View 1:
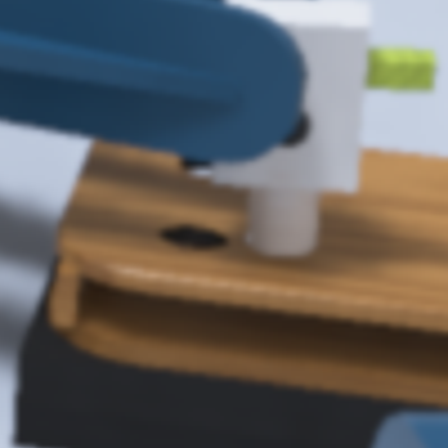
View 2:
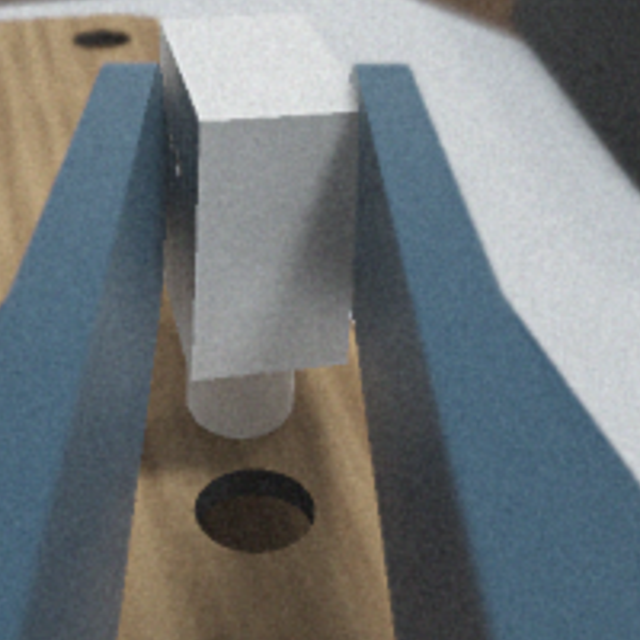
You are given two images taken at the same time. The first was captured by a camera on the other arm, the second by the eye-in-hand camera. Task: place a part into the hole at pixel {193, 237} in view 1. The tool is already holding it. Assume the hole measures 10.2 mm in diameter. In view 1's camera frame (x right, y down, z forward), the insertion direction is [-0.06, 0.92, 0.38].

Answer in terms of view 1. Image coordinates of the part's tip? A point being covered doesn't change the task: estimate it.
[281, 244]
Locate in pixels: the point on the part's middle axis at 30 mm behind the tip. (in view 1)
[294, 44]
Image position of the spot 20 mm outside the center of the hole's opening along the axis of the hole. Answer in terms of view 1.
[208, 107]
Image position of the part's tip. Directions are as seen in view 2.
[239, 403]
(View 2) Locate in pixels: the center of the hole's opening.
[254, 509]
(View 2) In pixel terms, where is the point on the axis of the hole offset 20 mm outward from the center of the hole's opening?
[258, 298]
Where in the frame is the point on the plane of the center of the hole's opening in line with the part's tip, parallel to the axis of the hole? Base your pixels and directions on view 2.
[239, 414]
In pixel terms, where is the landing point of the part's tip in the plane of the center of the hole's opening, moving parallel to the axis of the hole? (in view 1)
[280, 251]
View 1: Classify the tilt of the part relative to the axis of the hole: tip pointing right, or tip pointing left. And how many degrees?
right, 4°
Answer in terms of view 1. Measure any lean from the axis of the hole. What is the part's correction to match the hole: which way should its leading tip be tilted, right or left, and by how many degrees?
Left, 4 degrees
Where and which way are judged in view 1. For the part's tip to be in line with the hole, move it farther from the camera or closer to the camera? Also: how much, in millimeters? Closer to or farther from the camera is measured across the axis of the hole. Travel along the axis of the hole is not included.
farther, 2 mm
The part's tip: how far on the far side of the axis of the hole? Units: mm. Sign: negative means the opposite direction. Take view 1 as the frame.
-2
